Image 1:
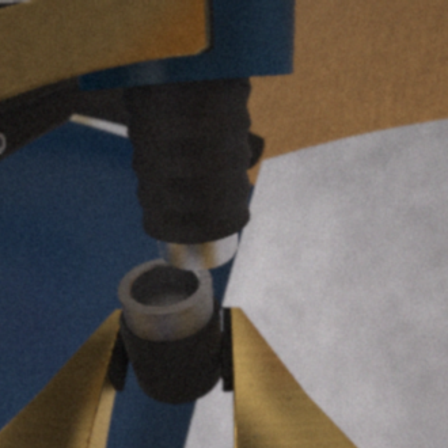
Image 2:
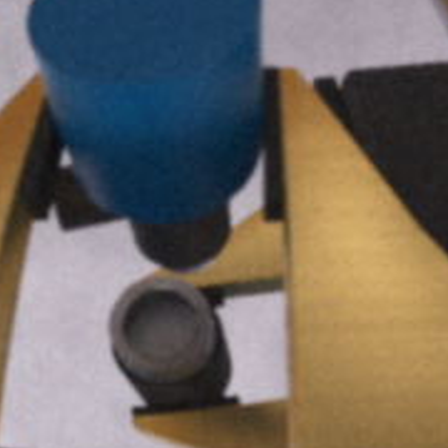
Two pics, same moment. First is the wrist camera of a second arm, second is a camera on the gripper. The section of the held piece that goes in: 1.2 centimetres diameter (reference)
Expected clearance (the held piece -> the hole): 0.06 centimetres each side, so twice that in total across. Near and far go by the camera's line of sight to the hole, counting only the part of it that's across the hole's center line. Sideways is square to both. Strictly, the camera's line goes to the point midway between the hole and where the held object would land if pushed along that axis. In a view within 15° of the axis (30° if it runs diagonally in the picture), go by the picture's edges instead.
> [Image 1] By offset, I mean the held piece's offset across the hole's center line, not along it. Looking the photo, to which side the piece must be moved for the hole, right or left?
Left
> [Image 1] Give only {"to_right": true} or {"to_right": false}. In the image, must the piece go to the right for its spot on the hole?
{"to_right": false}
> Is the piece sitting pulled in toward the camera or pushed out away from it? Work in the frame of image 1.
Pulled in toward the camera, 8.4 mm.
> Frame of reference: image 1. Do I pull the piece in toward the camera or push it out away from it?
Push it out away from the camera, 8.4 mm.
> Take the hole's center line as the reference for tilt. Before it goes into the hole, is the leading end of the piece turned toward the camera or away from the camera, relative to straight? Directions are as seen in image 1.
away
